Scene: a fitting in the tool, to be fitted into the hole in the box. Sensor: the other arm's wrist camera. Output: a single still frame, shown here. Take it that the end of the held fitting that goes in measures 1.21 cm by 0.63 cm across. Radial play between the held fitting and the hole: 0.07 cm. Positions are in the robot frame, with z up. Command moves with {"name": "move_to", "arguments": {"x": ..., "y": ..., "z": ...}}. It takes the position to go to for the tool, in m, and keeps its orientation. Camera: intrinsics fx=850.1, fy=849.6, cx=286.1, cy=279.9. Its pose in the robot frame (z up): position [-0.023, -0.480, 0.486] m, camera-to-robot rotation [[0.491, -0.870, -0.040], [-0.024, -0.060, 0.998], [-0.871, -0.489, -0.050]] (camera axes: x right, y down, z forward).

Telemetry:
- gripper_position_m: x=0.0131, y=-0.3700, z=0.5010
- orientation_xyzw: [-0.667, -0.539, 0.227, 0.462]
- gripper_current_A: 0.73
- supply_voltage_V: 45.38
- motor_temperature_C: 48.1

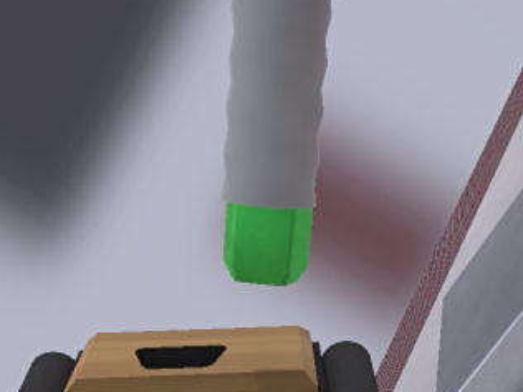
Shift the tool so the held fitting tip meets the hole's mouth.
{"name": "move_to", "arguments": {"x": -0.0024, "y": -0.3666, "z": 0.5058}}
